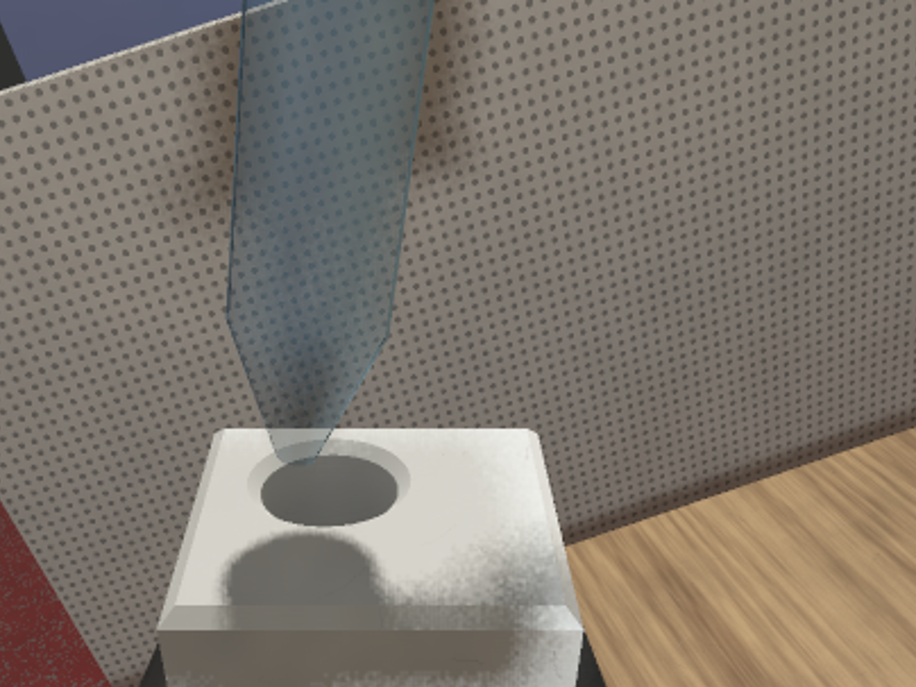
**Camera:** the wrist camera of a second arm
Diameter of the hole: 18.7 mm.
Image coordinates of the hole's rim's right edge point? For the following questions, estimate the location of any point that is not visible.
(397, 476)

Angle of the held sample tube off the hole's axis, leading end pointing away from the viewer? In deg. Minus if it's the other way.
-6.0

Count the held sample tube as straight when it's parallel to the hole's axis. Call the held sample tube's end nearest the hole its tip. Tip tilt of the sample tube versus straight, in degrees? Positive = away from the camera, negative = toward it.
-6.0°

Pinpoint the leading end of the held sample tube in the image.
(295, 457)

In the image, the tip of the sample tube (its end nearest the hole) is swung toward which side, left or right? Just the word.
left

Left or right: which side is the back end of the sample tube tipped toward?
Right

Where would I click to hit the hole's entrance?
(329, 479)

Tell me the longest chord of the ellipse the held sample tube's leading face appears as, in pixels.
38 px

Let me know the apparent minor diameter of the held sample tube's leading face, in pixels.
16 px

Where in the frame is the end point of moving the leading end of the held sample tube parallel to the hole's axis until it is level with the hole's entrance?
(300, 532)

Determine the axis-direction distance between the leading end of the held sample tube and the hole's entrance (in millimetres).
10.8 mm

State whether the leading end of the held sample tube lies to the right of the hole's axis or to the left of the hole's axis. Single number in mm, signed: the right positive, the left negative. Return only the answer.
-4.0

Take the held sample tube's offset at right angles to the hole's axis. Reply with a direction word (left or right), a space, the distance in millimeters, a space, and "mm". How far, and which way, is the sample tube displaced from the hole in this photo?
left 4.0 mm

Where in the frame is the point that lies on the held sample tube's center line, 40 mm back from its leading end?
(330, 91)

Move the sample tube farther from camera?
Yes

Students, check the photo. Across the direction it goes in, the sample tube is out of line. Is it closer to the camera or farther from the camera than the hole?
Closer

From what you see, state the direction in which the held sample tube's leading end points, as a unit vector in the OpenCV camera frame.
[-0.13, 0.86, 0.49]
